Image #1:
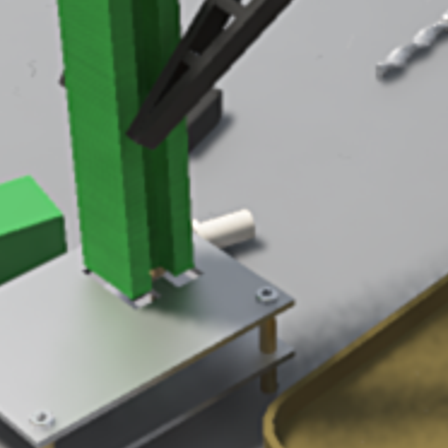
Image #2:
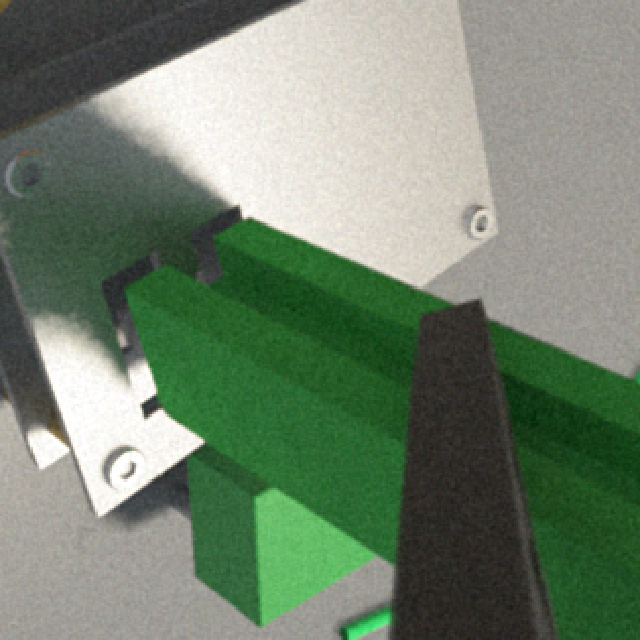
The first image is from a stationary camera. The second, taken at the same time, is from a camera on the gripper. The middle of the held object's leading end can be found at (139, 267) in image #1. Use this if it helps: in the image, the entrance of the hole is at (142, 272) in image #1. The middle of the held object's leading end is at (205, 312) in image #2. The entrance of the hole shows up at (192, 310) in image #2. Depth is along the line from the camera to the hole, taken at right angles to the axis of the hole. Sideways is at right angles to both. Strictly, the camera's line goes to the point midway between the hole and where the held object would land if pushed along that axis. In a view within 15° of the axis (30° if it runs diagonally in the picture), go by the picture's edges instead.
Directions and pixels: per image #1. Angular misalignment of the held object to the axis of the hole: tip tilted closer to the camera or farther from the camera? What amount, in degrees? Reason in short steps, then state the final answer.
If it were straight, the held object would be seen about 54° from end-on
It's seen about 54° from end-on
Its back end leans 54 - 54 = 0°
So: 0 degrees

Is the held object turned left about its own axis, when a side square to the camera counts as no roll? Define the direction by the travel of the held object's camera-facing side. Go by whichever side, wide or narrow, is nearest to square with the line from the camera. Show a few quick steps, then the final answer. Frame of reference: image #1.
Across its tip, its midline runs from (108, 283) to (168, 252)
Square to the camera, that would run from (100, 270) to (177, 264)
So it's rolled about 36° right
So: No
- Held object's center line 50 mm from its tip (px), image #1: (127, 116)
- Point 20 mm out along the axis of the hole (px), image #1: (138, 214)
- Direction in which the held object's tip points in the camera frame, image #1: [0.03, 0.78, 0.63]
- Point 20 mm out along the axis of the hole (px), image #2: (271, 352)
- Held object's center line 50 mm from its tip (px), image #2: (432, 434)
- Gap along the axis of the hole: 2.0 mm
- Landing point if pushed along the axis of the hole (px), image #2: (198, 308)
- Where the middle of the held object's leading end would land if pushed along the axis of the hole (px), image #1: (139, 273)

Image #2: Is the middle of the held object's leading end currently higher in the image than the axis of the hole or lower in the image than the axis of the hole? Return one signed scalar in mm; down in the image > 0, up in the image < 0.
-0.6
